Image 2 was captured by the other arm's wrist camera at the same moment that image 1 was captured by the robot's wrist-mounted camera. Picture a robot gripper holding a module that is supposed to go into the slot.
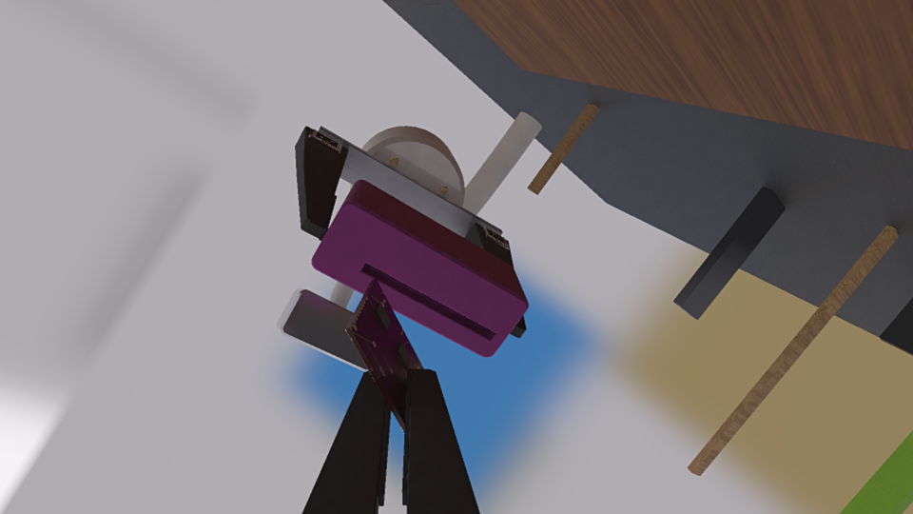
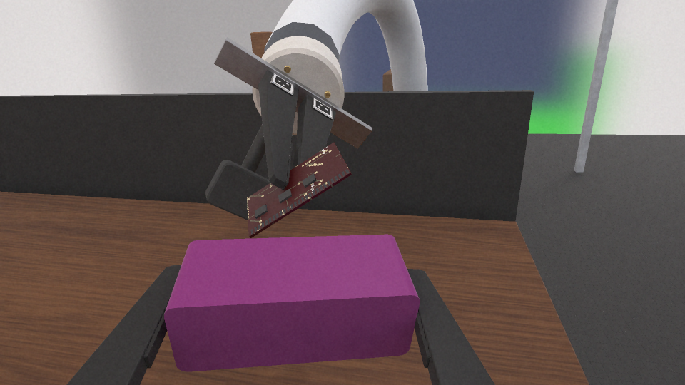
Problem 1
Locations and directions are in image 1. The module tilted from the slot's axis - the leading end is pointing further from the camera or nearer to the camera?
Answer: Further
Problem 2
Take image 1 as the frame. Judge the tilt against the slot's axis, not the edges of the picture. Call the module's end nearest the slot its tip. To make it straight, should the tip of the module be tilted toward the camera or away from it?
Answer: The tip should be tilted 3° toward the camera.
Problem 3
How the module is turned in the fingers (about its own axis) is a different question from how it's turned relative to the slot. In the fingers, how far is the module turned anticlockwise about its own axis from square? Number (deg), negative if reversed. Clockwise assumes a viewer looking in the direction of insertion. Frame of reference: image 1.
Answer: +26
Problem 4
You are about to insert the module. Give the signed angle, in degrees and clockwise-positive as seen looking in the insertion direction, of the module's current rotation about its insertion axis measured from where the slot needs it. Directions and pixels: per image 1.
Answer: +33°
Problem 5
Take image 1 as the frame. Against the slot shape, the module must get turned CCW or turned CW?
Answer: CCW
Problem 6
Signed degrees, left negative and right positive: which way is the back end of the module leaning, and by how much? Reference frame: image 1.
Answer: -5°
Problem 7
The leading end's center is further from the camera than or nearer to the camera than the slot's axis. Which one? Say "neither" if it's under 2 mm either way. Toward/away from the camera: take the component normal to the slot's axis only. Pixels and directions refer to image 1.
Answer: Further
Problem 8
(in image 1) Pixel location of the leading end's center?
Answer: [412, 351]
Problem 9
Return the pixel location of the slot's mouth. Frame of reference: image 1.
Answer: [430, 303]
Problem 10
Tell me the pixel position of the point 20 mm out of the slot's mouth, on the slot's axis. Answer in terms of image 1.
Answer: [431, 329]
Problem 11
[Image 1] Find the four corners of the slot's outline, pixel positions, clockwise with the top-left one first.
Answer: [365, 263], [496, 333], [491, 340], [360, 271]
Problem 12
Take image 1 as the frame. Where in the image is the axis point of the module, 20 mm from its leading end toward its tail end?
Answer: [404, 384]
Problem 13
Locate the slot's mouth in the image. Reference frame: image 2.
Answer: [310, 255]
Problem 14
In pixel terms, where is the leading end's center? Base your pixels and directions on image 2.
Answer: [299, 205]
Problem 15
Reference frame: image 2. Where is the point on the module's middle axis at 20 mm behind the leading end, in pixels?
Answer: [294, 184]
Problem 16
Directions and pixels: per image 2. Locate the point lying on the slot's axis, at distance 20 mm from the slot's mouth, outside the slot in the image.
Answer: [308, 226]
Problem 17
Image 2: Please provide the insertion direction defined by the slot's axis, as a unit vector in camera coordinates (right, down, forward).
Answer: [0.13, 0.50, -0.86]
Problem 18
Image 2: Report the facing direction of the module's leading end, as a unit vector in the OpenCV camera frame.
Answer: [0.23, 0.50, -0.84]
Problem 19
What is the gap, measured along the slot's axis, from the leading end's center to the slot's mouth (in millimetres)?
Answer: 27.5
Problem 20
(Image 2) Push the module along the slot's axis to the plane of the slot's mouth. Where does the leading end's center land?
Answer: [302, 243]
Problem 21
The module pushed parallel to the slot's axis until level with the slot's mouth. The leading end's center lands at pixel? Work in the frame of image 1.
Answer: [414, 312]
